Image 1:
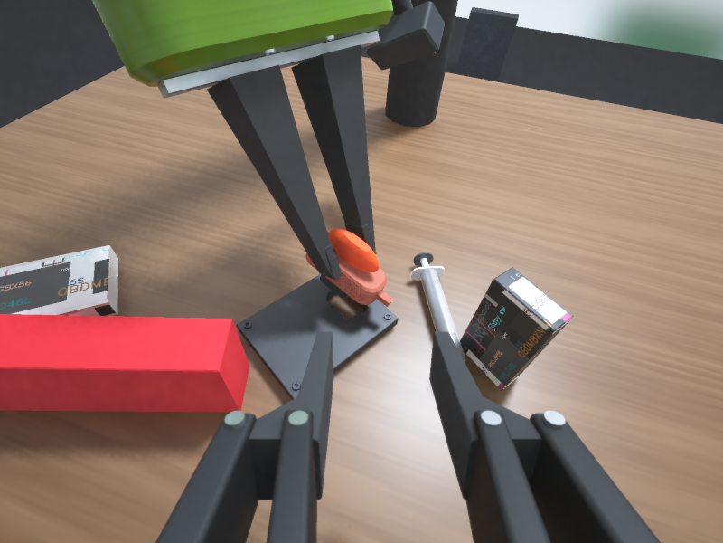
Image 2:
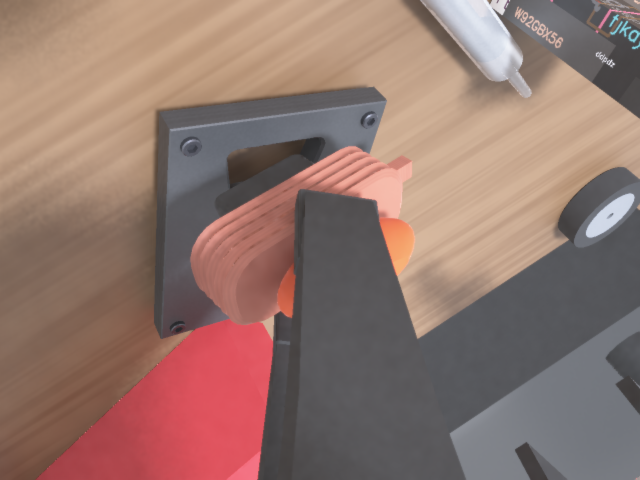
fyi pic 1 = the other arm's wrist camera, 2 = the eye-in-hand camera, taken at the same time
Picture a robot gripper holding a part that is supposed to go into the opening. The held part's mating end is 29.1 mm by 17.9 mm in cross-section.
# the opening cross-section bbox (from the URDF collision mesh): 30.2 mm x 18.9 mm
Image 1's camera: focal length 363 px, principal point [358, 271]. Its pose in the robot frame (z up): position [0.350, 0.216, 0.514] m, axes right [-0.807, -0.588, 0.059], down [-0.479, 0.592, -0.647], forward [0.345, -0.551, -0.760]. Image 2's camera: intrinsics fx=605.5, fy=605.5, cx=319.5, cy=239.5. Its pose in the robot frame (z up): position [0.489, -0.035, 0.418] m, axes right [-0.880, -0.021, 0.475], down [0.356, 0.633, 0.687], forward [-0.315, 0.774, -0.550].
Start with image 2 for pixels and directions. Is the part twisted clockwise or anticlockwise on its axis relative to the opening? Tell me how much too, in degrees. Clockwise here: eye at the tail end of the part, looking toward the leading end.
anticlockwise, 12.7 deg
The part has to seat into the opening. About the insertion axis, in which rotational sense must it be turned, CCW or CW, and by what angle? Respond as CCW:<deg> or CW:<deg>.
CW:12.7
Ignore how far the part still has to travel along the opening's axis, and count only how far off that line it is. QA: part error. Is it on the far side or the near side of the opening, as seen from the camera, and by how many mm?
Near side, 5.8 mm
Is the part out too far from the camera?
No
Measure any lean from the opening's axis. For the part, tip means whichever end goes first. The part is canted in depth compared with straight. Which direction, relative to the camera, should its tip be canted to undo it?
Toward the camera
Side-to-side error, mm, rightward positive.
-7.4 mm
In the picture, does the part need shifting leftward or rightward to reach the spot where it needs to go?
It needs shifting rightward.
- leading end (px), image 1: [338, 283]
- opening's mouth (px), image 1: [345, 301]
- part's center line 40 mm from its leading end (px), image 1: [355, 245]
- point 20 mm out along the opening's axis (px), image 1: [346, 284]
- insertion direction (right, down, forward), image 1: [-0.06, 0.65, 0.76]
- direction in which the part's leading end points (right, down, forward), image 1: [-0.32, 0.62, 0.72]
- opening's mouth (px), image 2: [273, 171]
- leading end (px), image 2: [261, 198]
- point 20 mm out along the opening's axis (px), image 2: [305, 216]
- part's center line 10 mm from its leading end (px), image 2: [283, 215]
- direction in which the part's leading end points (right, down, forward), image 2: [-0.65, -0.49, 0.58]
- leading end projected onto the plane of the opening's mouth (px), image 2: [245, 173]
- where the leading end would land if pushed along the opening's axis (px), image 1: [337, 292]
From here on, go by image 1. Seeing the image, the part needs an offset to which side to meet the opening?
The right
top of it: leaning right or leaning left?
right
